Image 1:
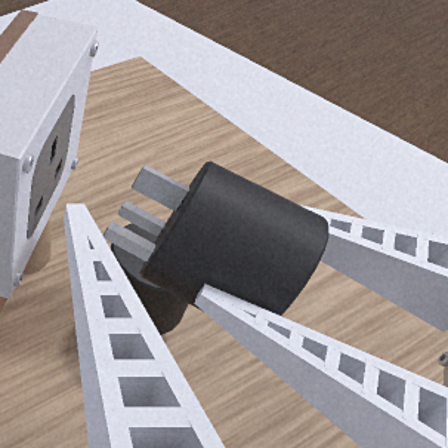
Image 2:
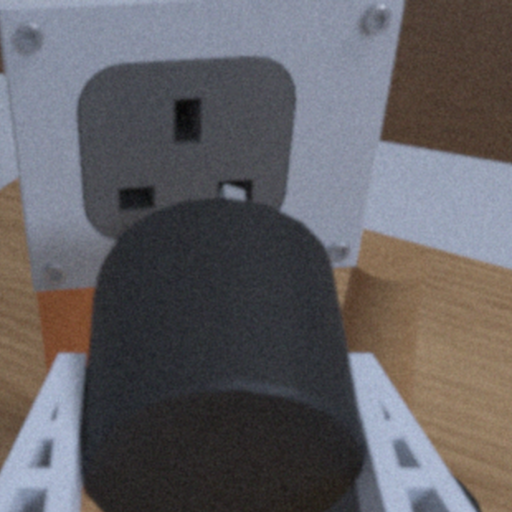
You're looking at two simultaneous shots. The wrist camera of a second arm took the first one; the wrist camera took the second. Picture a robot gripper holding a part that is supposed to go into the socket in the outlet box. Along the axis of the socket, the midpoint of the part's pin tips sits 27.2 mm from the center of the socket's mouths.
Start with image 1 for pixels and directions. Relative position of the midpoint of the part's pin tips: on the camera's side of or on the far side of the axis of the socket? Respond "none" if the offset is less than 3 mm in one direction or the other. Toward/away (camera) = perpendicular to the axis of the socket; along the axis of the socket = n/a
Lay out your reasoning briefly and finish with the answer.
Image 1: tip at (126, 194), socket at (51, 167)
Image 2: tip at (208, 231), socket at (186, 155)
Let g be the gap along the axis, d the offset away from image 1's camera, and s the offset downward in image 1
s ≈ 2.0 mm
In image 1 it looks 27.1 mm out along the axis: 0.98 g + 0.18 d = 27.1
In image 2 it looks 14.6 mm out along the axis: 0.46 g + 0.77 d + 0.44 s = 14.6
Solving: g = 27.4 mm, d = 1.5 mm
Answer: none
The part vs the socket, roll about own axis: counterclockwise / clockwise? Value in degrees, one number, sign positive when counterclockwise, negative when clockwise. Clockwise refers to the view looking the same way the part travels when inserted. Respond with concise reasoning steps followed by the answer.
Across its tip, its midline runs from (111, 222) to (143, 165)
Matched to the socket, that would run from (115, 216) to (139, 171)
So it's rolled about 21° clockwise
Answer: -21
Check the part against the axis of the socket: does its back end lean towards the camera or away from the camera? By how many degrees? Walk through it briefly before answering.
If it were straight, the part would be seen about 87° from end-on
It's seen about 88° from end-on
Its back end leans 88 - 87 = 1° away from the camera, so its tip points towards the camera
Answer: Away, 1°
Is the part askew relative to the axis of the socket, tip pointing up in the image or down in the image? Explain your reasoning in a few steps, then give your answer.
Tip at (126, 194)
50 mm back along its center line: (268, 269)
If it were straight, that would be at (284, 239)
The difference has a component of 34.0 px down in the image
At about 3.19 px/mm, that's 34.0 / 3.19 = 10.7 mm
Its back end leans asin(10.7 / 50) = 12° that way, so its tip points up in the image
Answer: Up
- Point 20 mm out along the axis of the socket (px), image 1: (107, 183)
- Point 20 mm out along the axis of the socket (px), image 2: (202, 200)
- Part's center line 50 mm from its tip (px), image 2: (219, 445)
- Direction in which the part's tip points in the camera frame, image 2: [0.01, -0.78, 0.62]
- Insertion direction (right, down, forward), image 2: [-0.13, -0.66, 0.74]
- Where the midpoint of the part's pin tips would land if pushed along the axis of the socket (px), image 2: (186, 166)
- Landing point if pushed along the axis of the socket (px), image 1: (50, 173)
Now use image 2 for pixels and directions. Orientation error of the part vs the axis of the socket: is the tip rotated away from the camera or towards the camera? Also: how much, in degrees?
Towards, 7°
